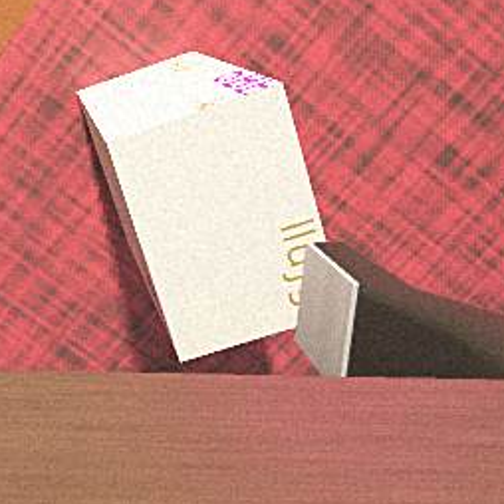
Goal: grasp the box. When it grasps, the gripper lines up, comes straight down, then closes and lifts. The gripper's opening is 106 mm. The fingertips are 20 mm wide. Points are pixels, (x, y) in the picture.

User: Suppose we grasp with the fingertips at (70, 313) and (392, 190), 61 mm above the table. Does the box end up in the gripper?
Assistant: Yes.
